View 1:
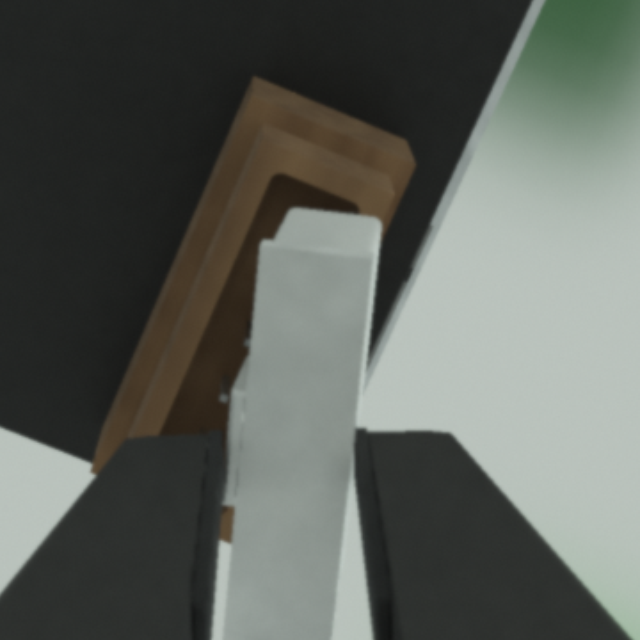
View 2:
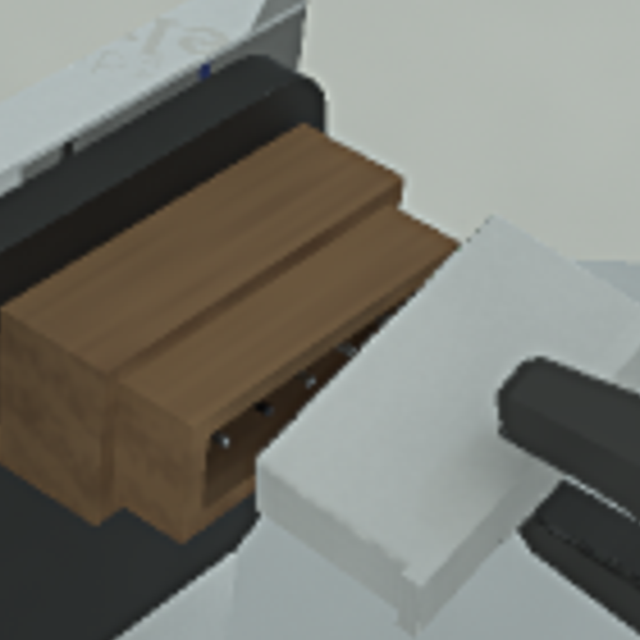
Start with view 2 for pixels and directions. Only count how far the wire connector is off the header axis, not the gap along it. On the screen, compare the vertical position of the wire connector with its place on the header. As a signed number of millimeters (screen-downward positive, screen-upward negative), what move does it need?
+4 mm
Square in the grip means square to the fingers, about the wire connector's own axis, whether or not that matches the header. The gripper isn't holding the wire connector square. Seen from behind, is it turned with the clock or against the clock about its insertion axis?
It's turned with the clock.
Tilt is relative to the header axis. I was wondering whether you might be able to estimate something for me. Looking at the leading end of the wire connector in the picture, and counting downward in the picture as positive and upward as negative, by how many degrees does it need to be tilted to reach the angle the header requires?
+4°
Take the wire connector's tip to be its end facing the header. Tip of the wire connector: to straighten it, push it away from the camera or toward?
Away
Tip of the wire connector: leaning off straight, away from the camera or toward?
Toward
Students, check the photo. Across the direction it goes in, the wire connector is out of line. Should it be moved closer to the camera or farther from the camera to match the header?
Farther
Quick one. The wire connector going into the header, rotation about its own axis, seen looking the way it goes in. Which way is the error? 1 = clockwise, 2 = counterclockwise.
2
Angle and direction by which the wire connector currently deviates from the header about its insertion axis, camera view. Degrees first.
18° counterclockwise
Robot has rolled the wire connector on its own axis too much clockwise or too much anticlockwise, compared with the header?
anticlockwise
